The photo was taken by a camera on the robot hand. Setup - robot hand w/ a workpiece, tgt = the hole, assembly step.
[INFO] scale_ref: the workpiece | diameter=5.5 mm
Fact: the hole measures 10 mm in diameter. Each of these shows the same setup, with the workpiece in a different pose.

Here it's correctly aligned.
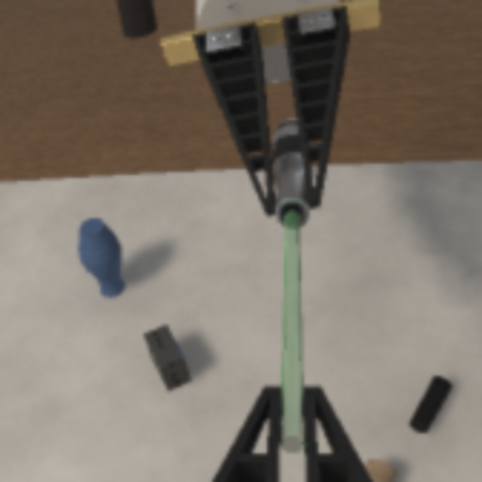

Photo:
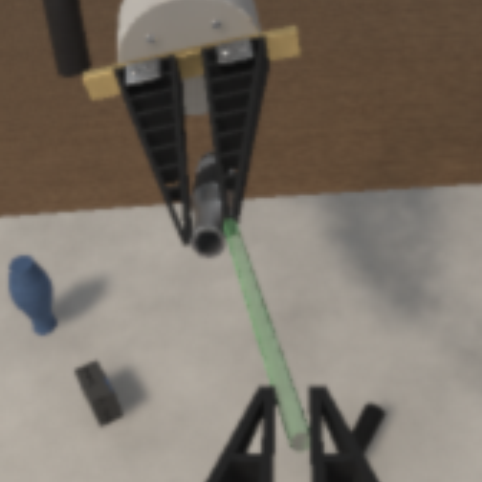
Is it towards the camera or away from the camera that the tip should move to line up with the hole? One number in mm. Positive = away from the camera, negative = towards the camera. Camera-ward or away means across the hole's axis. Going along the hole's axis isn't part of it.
+8.1

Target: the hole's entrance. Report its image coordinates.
(208, 242)

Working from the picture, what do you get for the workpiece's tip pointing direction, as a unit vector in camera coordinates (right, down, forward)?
[-0.19, -0.36, 0.91]

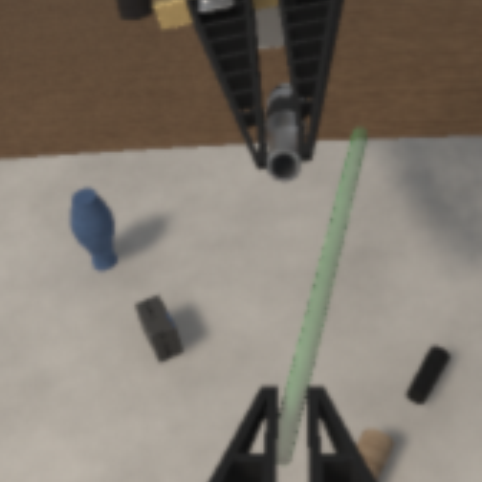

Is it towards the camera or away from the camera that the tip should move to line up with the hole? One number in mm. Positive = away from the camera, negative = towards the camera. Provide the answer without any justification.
+12.1

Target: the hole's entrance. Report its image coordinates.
(283, 166)

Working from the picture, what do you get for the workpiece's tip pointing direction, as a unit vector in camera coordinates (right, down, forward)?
[0.20, -0.64, 0.74]
